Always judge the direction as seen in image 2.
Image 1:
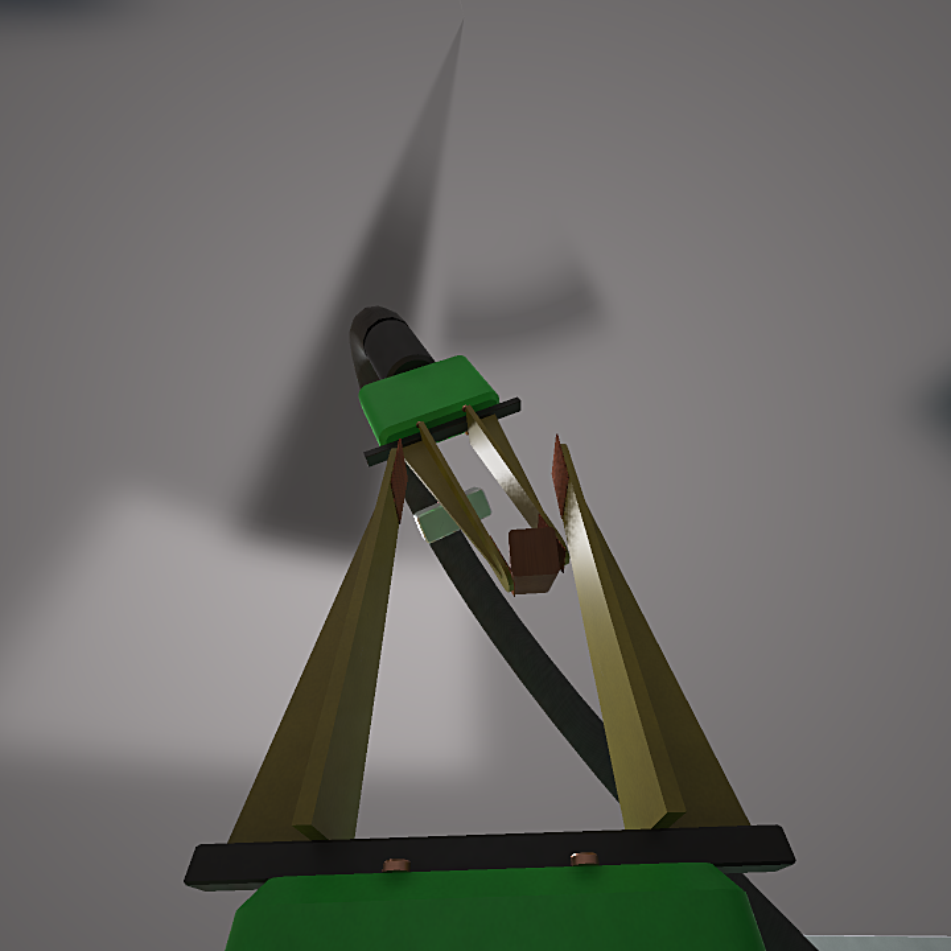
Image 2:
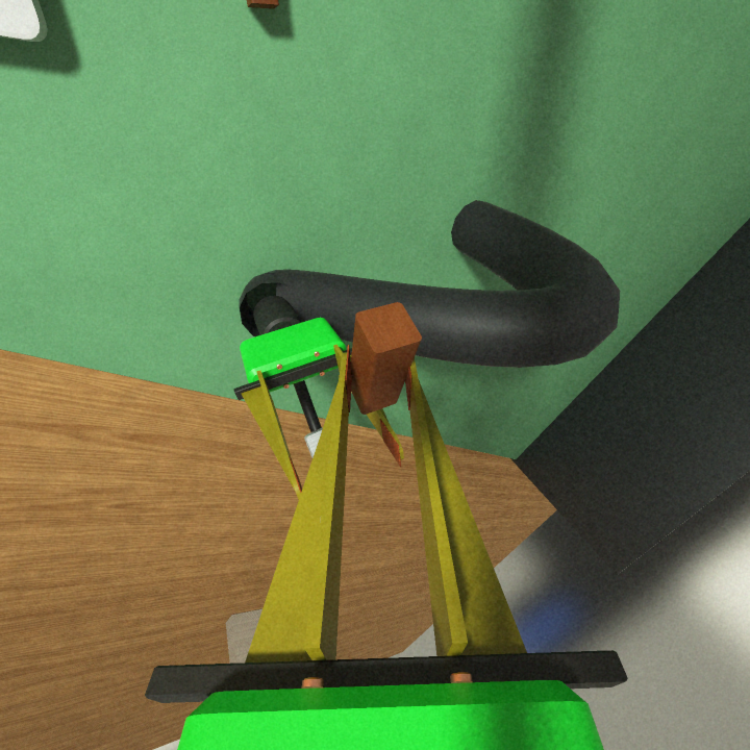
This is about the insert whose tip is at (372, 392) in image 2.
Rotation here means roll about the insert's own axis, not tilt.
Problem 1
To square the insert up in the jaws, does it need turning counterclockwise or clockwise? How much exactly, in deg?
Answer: clockwise, 22°
